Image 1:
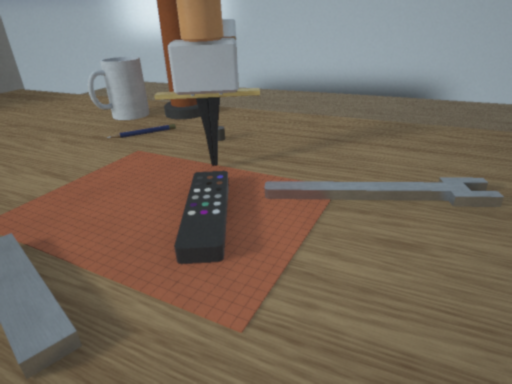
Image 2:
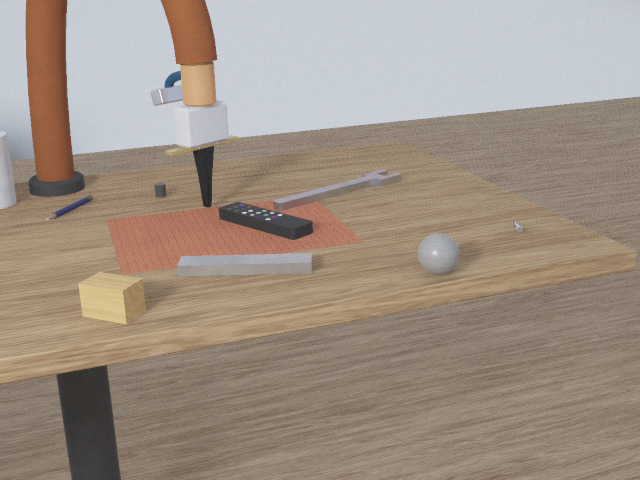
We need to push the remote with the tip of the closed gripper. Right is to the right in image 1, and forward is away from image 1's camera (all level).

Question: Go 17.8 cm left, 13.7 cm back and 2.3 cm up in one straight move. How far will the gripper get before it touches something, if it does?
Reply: All the way
